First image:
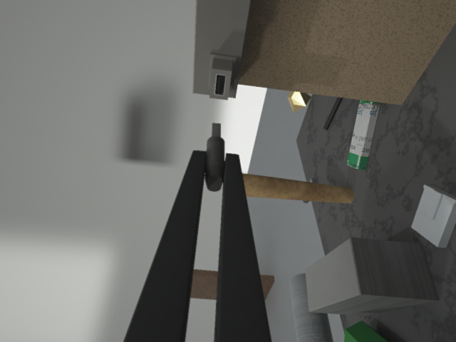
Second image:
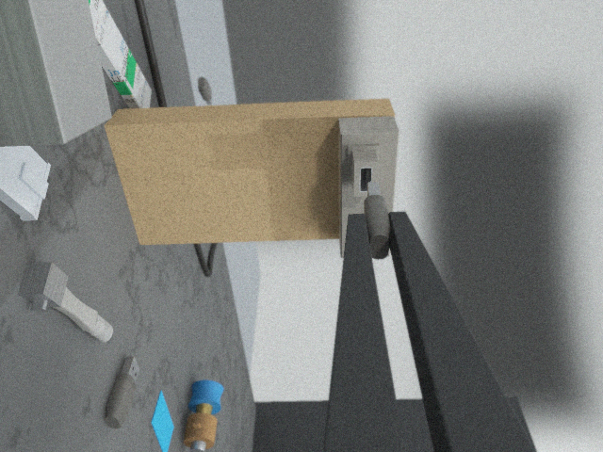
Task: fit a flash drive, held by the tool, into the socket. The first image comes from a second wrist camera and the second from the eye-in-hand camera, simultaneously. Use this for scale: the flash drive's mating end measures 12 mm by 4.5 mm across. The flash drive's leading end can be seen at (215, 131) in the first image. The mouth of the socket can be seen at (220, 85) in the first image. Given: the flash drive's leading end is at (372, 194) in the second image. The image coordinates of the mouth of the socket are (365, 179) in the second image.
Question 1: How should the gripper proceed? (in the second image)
Swing the flash drive's rear end 2 degrees right, pivoting on its tip. Move the flash drive 1.8 mm left and 10.0 mm farther from the camera. Then push it straight in.
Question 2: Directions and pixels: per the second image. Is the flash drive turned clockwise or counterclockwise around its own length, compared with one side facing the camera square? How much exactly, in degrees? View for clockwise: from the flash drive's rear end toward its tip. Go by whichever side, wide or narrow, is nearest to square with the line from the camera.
6 degrees clockwise
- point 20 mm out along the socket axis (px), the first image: (218, 104)
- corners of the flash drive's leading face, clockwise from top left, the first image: (212, 122), (220, 123), (219, 140), (211, 140)
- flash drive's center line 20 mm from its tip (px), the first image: (215, 158)
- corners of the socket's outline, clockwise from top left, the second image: (360, 168), (371, 168), (370, 190), (360, 191)
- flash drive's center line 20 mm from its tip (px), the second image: (376, 221)
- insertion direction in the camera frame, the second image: [0.01, -0.58, 0.82]
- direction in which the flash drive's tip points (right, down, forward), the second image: [0.06, -0.58, 0.82]
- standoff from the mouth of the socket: 30.1 mm
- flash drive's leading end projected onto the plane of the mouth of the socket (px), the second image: (365, 160)
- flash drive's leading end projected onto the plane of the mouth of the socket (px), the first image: (218, 100)
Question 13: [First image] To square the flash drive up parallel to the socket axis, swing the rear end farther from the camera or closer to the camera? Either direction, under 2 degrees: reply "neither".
neither
